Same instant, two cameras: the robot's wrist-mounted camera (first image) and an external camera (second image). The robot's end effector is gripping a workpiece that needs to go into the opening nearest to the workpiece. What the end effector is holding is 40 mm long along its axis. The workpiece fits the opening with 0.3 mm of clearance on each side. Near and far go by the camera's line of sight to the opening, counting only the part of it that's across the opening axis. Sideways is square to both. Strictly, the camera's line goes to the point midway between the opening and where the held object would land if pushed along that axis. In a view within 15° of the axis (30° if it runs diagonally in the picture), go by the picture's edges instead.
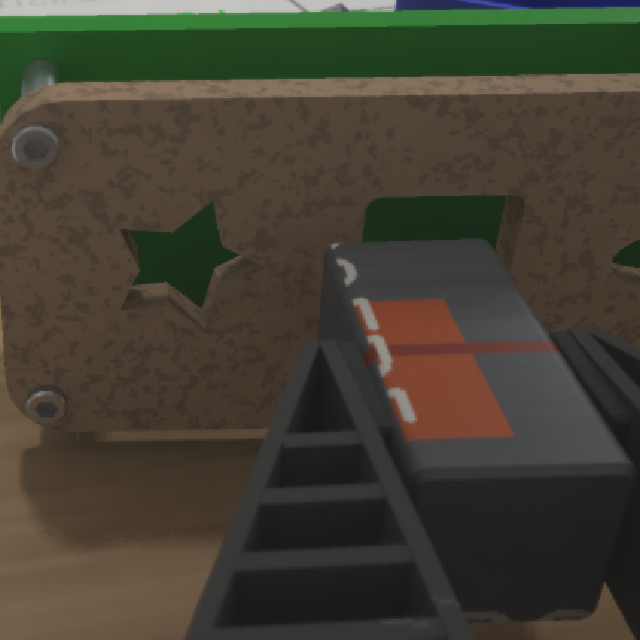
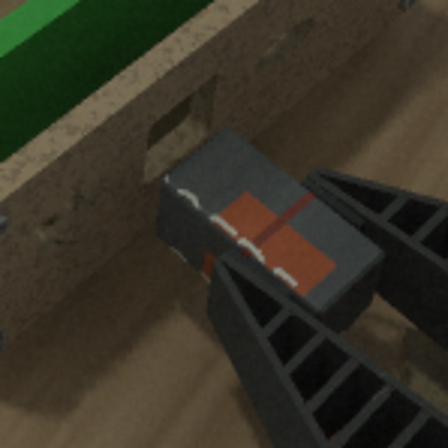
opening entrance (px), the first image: [435, 265]
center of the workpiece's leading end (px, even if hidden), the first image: [398, 306]
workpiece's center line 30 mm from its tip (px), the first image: [475, 478]
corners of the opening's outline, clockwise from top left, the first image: [367, 197], [527, 194], [498, 327], [349, 330]
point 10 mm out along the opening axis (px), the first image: [460, 307]
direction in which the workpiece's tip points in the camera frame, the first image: [0.00, -0.50, 0.87]
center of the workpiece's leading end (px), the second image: [190, 179]
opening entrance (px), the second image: [180, 130]
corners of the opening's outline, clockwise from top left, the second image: [149, 126], [218, 72], [208, 134], [142, 188]
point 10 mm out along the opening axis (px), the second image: [217, 160]
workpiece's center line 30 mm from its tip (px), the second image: [307, 277]
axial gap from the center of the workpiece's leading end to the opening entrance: 9.4 mm
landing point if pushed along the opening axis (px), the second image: [155, 151]
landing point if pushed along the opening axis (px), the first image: [378, 266]
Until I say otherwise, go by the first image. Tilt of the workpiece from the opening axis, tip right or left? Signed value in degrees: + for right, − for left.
1
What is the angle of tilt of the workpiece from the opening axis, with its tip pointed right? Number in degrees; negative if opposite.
1
